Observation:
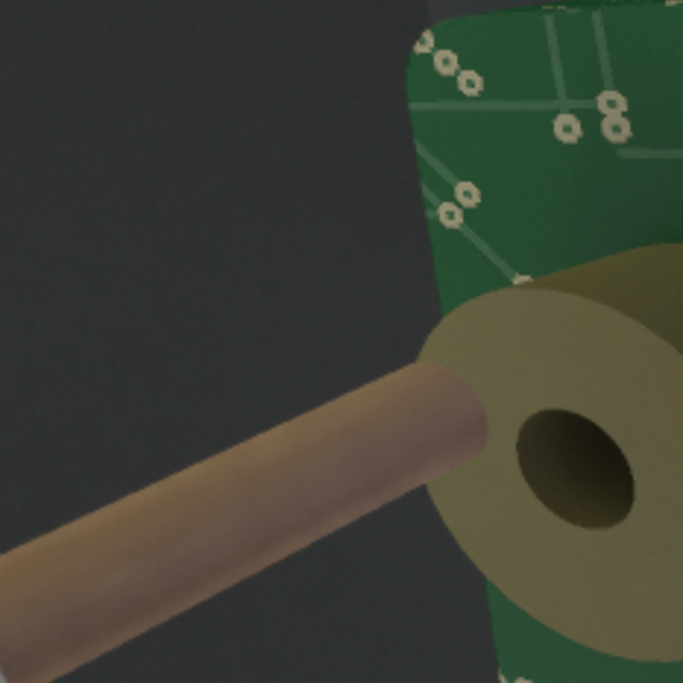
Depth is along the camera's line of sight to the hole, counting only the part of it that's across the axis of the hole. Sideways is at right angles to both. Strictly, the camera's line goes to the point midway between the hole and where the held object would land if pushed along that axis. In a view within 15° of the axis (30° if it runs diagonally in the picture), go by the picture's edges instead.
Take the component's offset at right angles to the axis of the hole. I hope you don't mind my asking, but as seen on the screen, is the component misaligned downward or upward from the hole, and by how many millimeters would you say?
Upward, 4.1 mm
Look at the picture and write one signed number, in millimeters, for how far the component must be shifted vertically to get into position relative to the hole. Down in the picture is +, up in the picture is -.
+4.1 mm
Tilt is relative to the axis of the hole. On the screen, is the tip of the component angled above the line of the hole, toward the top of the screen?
Yes
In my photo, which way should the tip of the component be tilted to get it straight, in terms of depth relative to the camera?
Away from the camera
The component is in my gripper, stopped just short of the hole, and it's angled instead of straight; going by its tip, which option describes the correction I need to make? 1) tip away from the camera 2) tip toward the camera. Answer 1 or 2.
1
